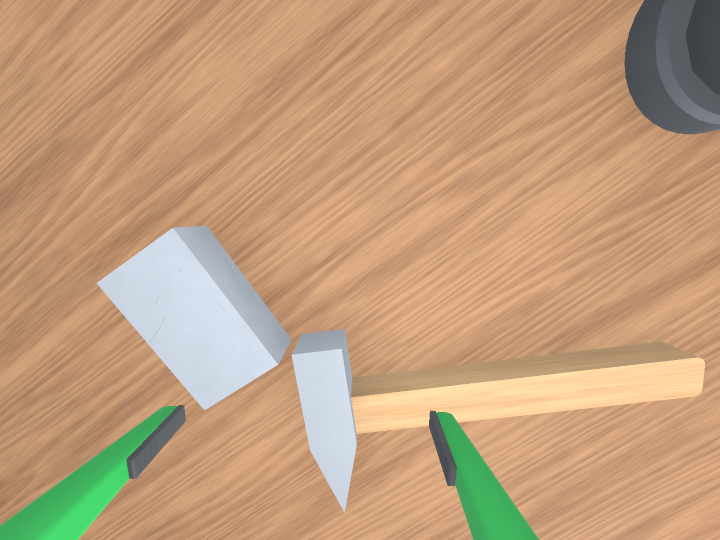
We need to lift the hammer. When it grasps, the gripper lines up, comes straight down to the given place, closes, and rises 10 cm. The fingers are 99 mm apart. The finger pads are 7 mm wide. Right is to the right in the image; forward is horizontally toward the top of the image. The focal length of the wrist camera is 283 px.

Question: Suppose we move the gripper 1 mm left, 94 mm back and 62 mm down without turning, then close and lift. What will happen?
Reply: It swings in the fingers, since they grip too far from its center of mass.
